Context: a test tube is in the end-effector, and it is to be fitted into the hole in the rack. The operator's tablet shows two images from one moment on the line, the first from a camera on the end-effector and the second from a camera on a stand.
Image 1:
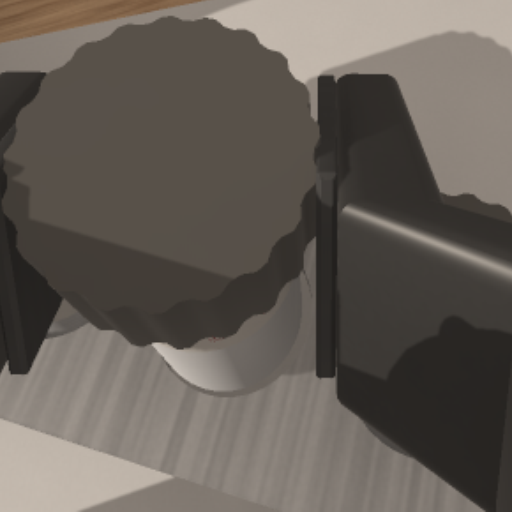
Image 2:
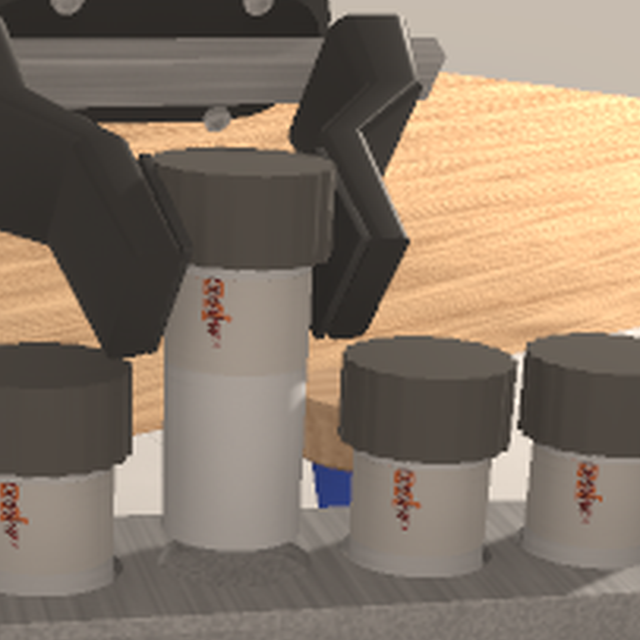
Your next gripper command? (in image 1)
Shift the test tube 1 mm toward the top of the picture. Then guide it straight in.
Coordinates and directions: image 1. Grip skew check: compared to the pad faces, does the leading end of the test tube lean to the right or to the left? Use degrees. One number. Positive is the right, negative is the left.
0
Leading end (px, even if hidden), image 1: (229, 309)
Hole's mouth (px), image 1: (232, 306)
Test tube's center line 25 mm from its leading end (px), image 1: (210, 262)
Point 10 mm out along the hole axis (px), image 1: (226, 290)
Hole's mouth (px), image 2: (233, 558)
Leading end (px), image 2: (230, 532)
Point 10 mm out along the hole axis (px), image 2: (235, 502)
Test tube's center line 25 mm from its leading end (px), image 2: (235, 387)
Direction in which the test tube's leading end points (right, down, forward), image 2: [-0.04, 0.91, 0.41]
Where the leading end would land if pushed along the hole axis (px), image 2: (229, 555)
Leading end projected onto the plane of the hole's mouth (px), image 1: (232, 315)
